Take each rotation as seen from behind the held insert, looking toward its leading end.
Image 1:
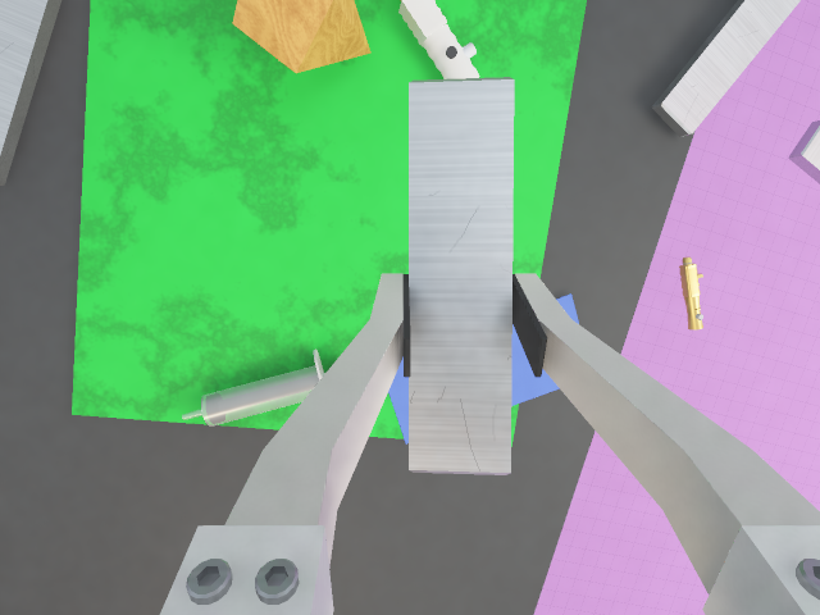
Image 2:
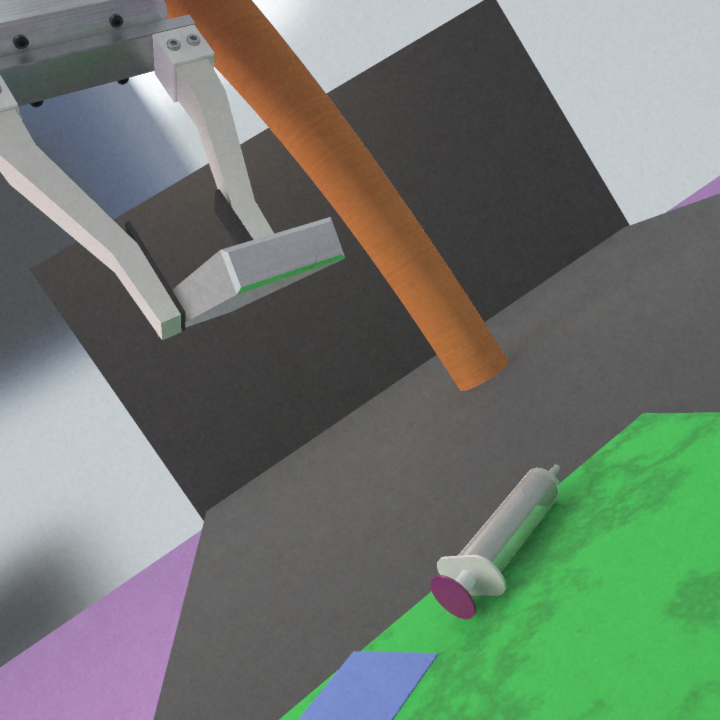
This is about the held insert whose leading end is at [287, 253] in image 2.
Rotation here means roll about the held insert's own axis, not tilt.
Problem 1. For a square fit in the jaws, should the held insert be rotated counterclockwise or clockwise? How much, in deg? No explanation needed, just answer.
5 degrees clockwise
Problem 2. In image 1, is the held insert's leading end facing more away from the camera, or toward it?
Away
